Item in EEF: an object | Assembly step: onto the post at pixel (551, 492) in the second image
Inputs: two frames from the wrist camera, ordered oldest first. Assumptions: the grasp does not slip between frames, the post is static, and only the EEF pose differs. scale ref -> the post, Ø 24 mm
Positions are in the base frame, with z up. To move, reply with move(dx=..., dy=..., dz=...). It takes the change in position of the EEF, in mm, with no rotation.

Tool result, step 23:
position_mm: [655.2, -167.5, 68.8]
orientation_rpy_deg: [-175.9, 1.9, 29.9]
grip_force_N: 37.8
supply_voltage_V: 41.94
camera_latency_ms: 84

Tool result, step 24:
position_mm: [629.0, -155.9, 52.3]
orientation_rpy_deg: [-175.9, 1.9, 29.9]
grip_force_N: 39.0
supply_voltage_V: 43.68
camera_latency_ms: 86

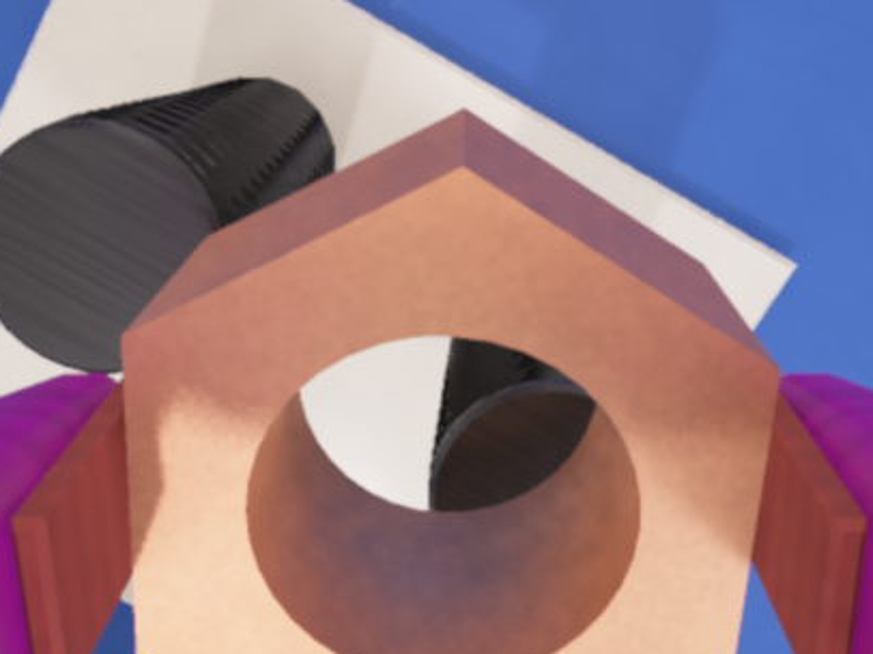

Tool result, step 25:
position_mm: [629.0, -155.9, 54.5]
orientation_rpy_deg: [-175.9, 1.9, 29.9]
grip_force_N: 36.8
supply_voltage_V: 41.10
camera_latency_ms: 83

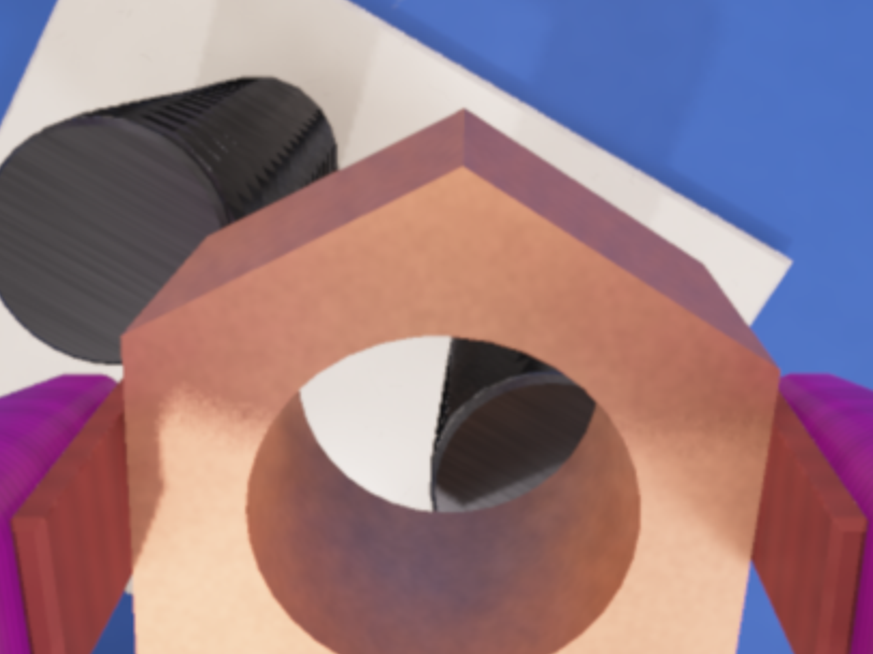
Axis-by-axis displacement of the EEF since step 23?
[-26.2, 11.6, -14.3]

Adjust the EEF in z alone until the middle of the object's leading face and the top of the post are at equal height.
move(dx=0.0, dy=0.0, dz=-10.1)
